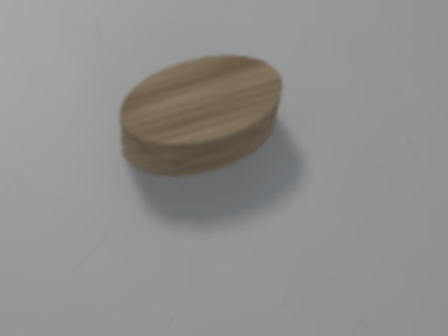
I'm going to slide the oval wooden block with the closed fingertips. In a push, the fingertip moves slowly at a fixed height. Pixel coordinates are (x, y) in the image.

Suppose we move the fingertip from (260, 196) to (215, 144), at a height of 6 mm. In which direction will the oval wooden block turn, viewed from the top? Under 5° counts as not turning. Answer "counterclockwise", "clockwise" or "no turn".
no turn
